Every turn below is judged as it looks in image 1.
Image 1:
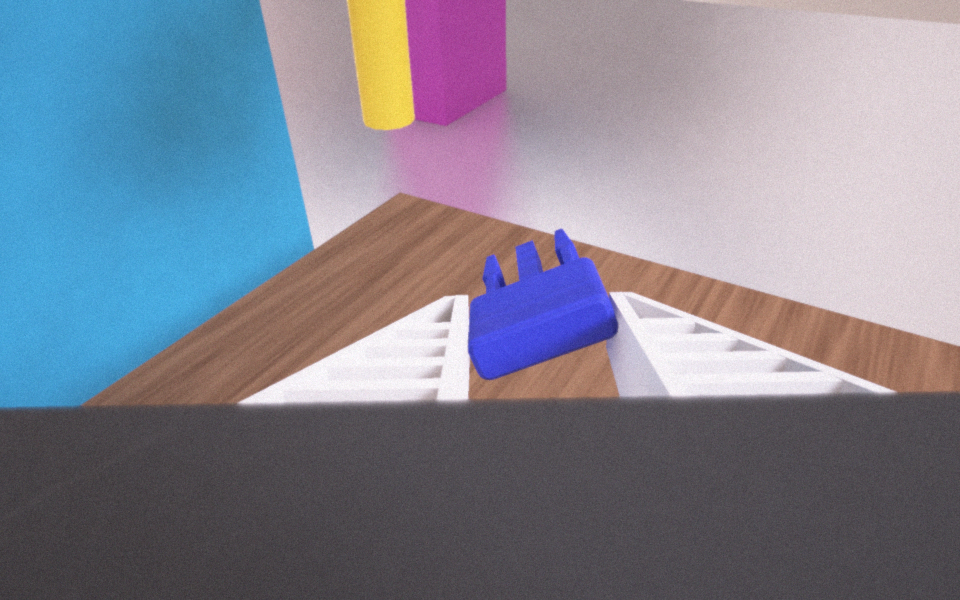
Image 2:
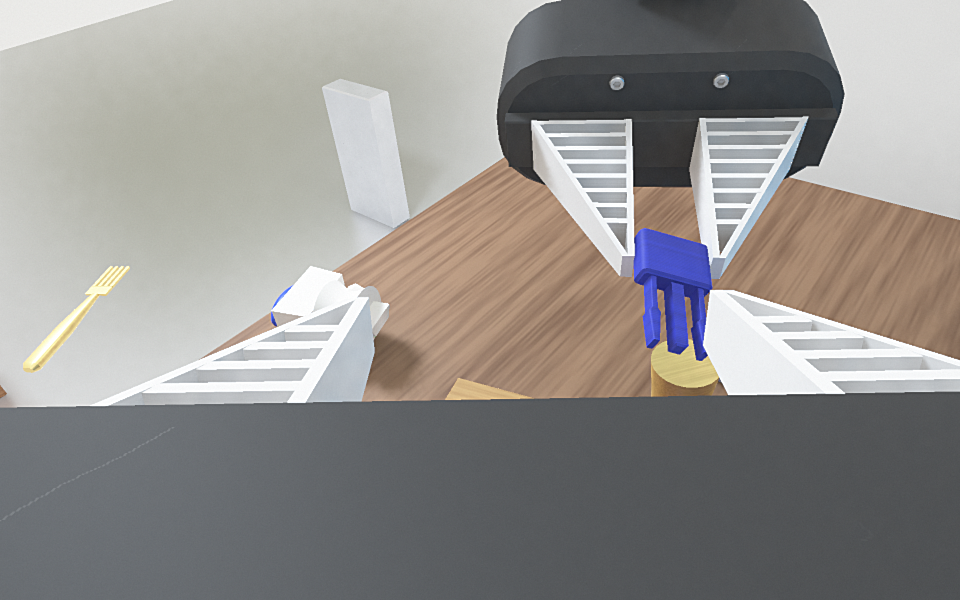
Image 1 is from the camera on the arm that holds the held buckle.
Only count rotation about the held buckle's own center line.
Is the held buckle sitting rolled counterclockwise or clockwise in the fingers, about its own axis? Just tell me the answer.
Counterclockwise

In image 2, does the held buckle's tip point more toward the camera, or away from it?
Toward
